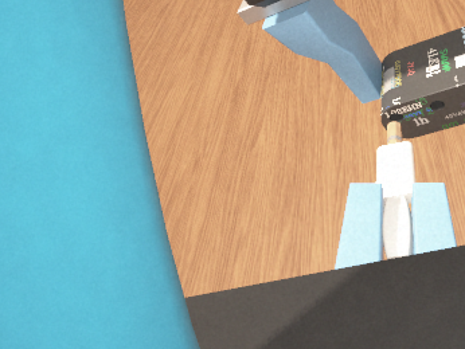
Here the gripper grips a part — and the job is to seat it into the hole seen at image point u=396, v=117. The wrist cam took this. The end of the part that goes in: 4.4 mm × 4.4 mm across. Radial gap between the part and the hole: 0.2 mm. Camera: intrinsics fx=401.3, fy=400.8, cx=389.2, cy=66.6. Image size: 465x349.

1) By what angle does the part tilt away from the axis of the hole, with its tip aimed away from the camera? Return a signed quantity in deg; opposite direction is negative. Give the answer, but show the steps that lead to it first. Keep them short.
If it were straight, the part would be seen about 51° from end-on
It's seen about 46° from end-on
Its tail end leans 51 - 46 = 5° nearer to the camera, so its tip points further from the camera
Answer: 5
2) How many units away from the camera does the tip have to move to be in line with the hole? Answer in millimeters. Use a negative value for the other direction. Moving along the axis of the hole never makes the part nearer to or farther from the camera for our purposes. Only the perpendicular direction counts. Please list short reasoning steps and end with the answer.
Tip at (394, 126), hole at (396, 117)
Gap along the axis ≈ 7.7 mm
Pushed straight in, it lands at (394, 107)
Its miss has a component of 10.1 px nearer to the camera
Scale that way ≈ 1.99 px/mm
Offset = 10.1 / 1.99 = 5.1 mm
Answer: 5.1
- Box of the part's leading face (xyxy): [387, 120, 401, 131]
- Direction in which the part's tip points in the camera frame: [-0.02, -0.61, 0.79]
